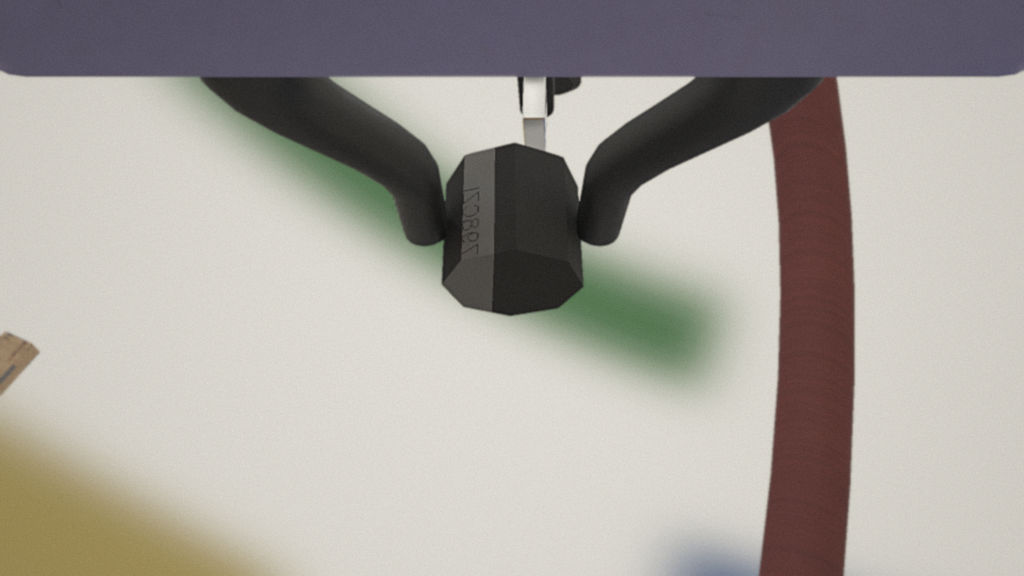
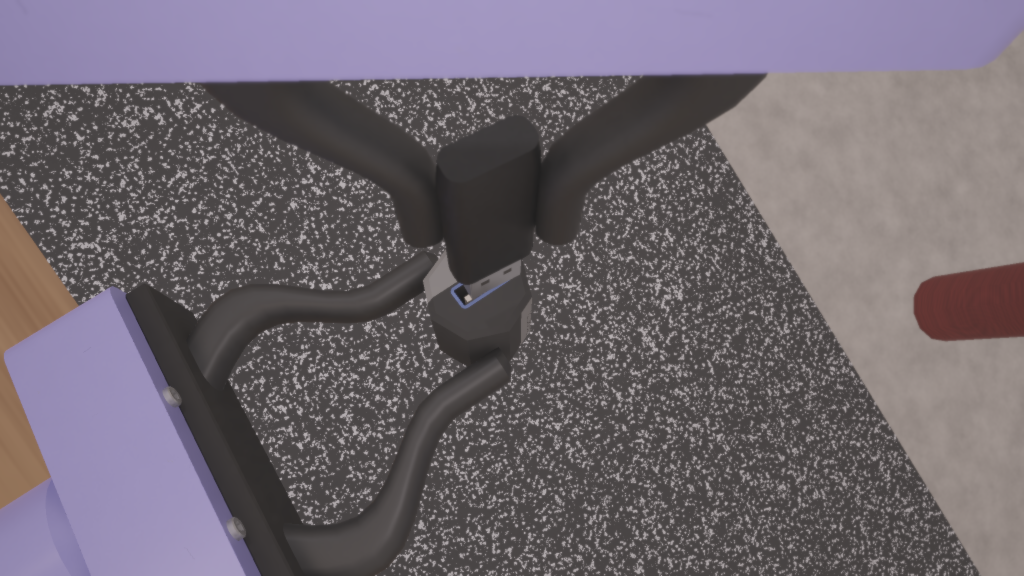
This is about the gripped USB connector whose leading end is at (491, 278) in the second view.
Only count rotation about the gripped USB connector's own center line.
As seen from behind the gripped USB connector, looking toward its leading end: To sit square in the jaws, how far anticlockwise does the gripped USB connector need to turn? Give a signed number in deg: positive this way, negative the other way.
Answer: -27.6
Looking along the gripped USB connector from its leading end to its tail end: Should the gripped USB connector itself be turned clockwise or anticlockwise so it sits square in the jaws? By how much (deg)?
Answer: anticlockwise, 27.6°
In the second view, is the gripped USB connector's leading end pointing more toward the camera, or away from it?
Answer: away
